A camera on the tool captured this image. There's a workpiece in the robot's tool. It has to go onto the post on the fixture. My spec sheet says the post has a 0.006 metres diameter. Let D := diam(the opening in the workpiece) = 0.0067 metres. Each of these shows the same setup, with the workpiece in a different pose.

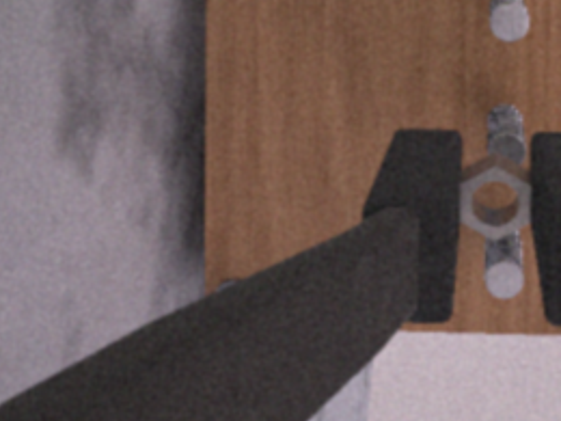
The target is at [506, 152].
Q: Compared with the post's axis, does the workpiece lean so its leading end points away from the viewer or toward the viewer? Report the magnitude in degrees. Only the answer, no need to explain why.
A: Toward, 6°

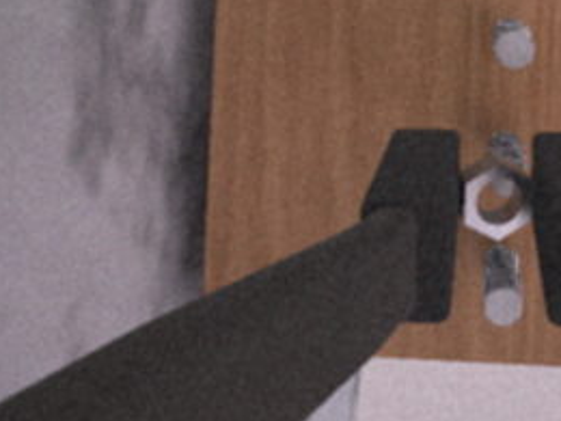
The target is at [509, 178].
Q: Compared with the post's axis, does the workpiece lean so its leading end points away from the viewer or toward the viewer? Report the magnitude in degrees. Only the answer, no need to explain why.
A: Toward, 6°

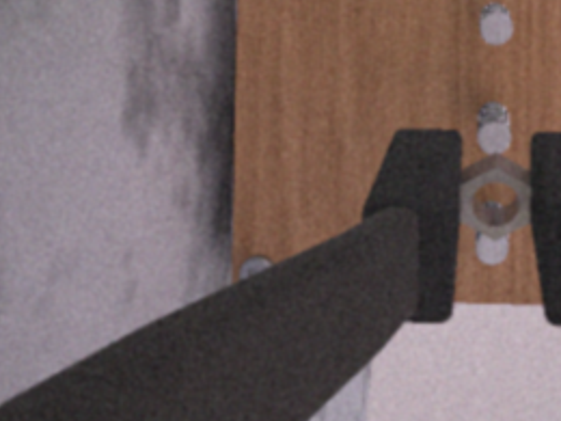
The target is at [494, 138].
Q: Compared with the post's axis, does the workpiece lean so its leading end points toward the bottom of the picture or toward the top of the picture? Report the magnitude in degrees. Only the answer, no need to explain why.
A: Up, 10°

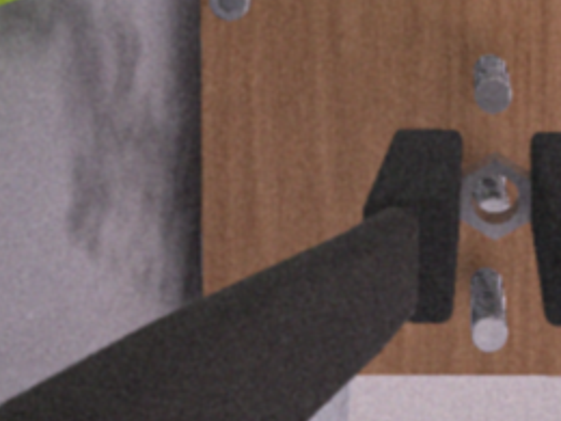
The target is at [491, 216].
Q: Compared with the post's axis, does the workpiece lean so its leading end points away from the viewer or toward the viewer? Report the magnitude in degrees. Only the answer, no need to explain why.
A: Away, 4°

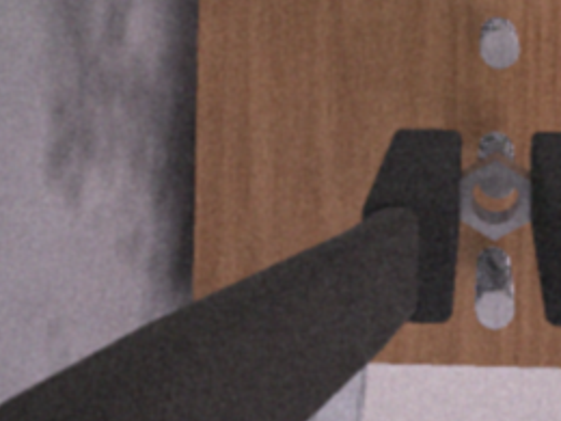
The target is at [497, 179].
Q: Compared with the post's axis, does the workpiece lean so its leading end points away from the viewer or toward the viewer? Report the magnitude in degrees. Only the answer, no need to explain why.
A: 0°

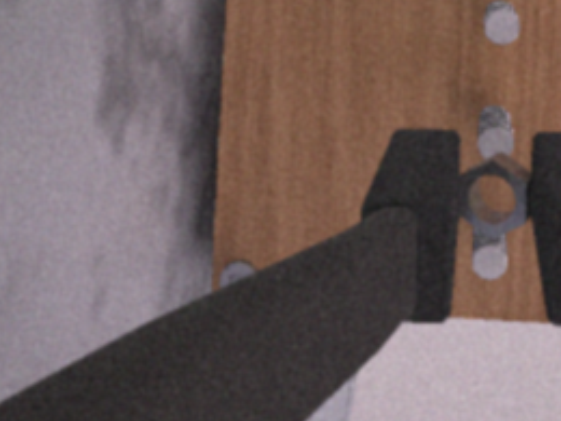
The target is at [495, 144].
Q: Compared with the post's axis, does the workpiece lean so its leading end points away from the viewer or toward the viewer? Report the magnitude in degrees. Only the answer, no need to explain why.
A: Away, 1°

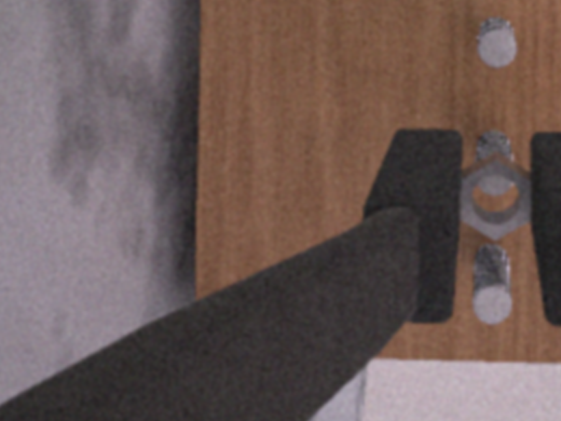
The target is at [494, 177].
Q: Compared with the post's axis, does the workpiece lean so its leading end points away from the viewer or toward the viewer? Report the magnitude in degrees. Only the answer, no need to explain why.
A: 0°

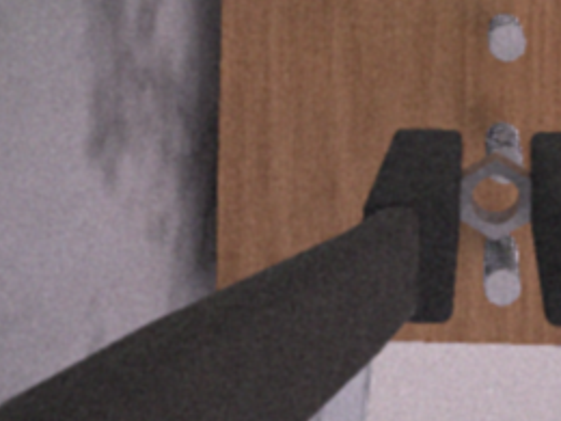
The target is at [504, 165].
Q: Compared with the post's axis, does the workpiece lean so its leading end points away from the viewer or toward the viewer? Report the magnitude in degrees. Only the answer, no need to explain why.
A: 0°
